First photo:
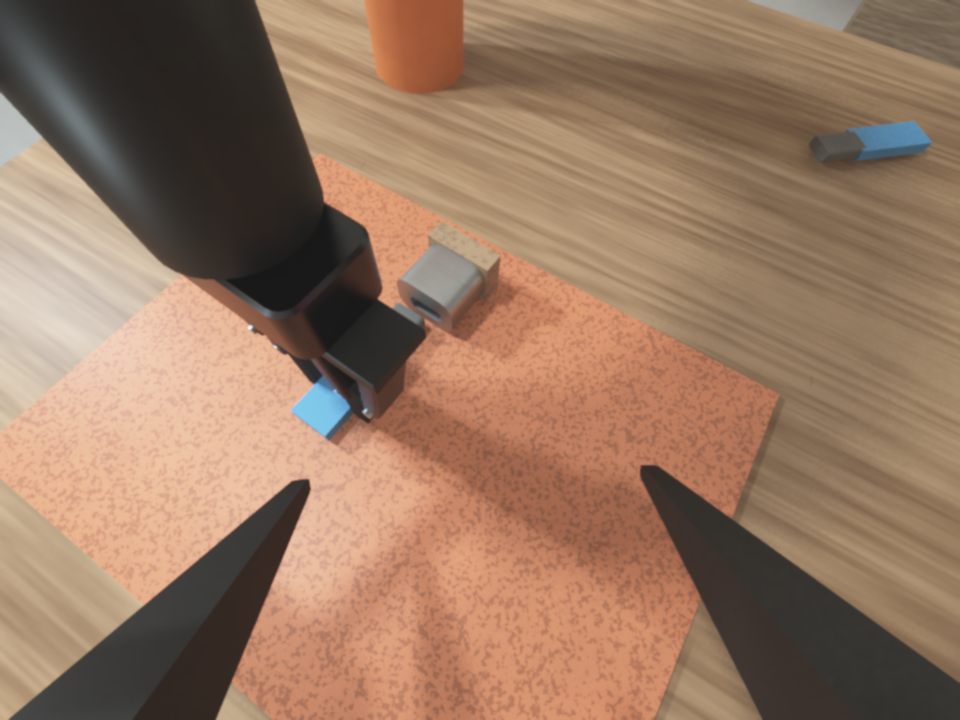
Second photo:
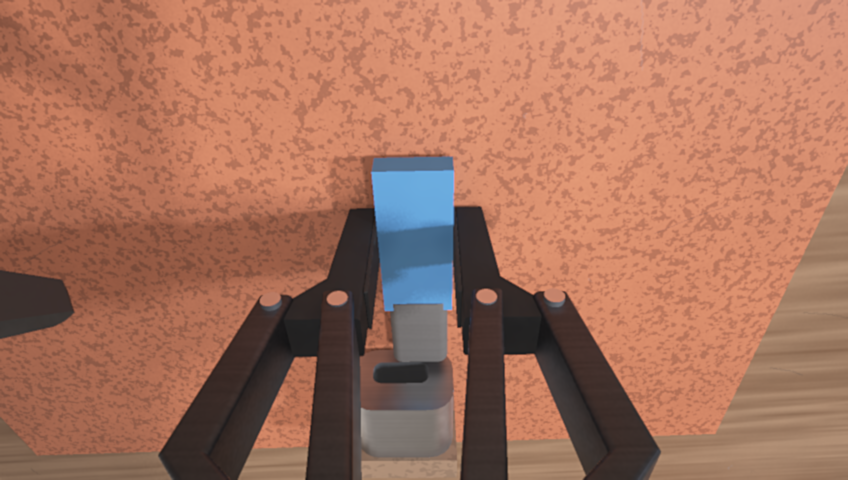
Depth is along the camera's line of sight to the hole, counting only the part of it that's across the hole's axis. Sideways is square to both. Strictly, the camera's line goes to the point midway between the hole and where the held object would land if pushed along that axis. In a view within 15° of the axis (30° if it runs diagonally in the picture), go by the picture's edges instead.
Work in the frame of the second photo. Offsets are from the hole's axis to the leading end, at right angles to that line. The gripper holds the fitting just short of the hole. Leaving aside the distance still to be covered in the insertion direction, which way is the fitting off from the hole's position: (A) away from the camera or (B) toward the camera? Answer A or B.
A
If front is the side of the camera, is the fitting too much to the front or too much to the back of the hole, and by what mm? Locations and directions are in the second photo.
Too much to the back, 5.0 mm.
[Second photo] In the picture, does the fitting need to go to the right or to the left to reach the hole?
It needs to go to the left.
